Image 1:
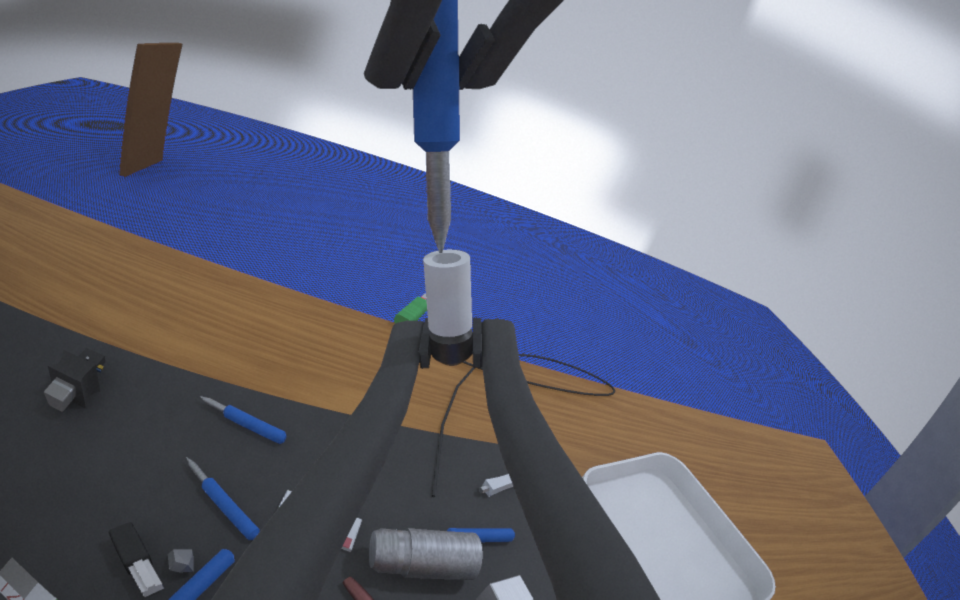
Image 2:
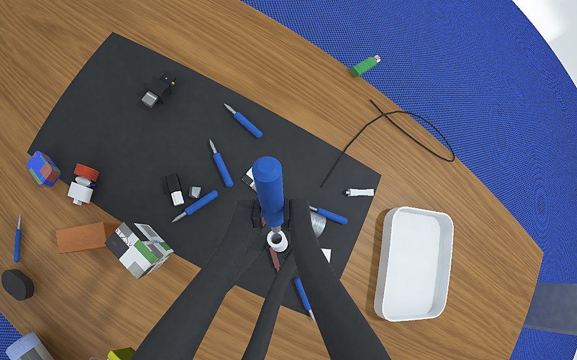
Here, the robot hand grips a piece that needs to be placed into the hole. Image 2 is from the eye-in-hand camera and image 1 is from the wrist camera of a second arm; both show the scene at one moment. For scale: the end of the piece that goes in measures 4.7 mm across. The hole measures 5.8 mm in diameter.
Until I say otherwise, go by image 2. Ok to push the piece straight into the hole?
No. Tilt the piece's rear end 4 degrees to the left and 5 degrees toward the bottom of the picture, pivoting on its tip. Move the piece 3 mm toward the bottom of the picture. Then slide it straight in.
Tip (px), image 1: [440, 252]
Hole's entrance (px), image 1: [446, 258]
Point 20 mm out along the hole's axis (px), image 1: [441, 158]
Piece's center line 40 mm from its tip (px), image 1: [435, 52]
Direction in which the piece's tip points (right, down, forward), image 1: [0.01, 0.94, 0.35]
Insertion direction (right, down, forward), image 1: [0.02, 0.89, 0.45]
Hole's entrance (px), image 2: [276, 238]
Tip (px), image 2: [276, 232]
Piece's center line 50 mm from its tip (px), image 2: [269, 189]
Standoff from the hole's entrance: 0 mm
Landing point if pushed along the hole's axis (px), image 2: [276, 232]
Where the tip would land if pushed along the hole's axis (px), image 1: [440, 253]
